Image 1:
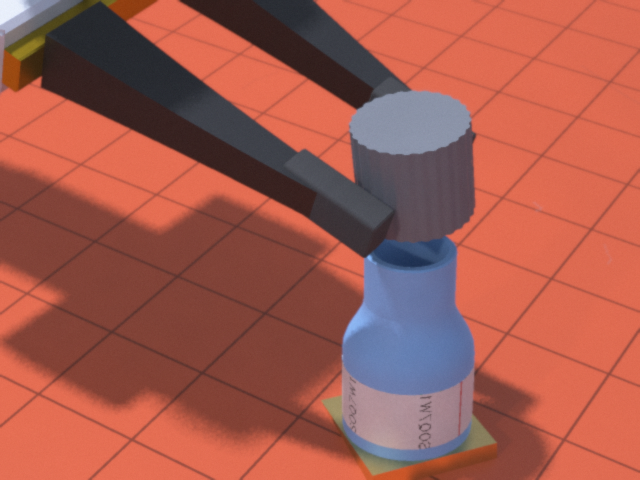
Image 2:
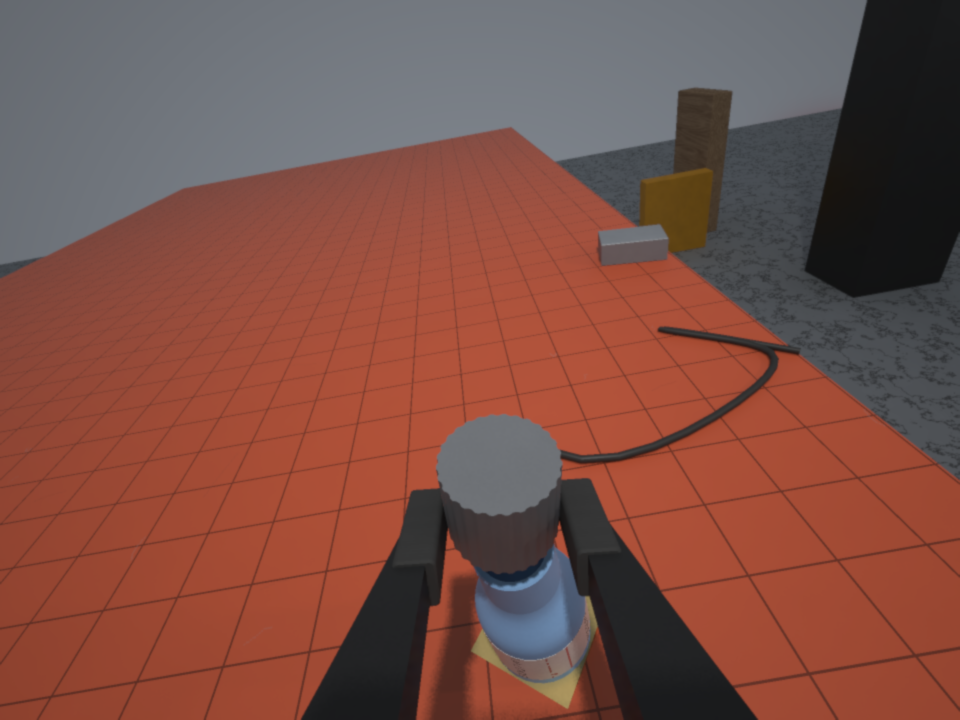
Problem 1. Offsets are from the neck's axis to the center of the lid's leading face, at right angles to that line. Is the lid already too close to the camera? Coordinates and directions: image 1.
Yes

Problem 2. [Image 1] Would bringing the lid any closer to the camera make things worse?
Yes

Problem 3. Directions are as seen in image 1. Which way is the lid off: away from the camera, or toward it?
toward

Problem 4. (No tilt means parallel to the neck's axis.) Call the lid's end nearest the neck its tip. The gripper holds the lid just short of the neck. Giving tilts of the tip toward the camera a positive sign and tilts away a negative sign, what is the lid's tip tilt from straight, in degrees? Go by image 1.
-7°

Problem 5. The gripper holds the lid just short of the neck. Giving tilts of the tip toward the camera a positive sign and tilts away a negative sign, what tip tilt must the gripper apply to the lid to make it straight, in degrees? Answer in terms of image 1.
+7°

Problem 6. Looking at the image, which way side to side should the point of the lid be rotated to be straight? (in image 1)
Left

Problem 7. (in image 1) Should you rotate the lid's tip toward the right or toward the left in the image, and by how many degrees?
Toward the left, 5°

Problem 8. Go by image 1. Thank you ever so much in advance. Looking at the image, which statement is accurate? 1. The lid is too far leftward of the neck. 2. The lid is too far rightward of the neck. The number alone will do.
2

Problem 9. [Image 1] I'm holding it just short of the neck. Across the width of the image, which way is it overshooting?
To the right.
